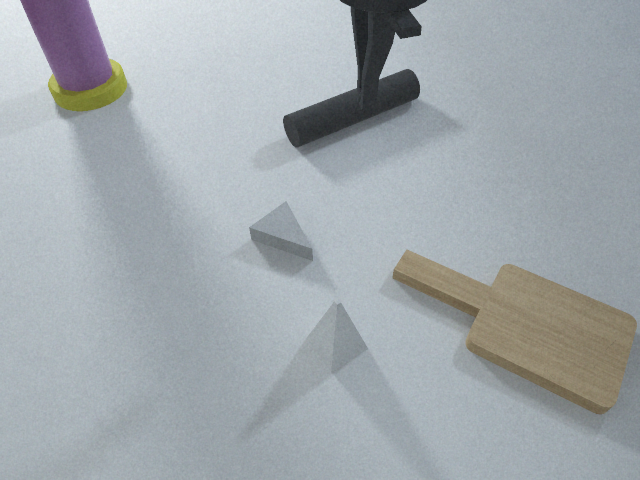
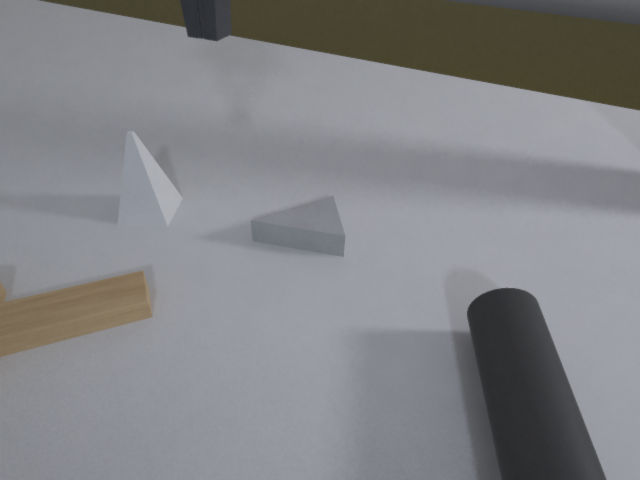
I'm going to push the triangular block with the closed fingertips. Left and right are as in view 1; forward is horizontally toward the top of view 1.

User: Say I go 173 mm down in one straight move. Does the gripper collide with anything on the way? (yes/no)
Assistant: yes
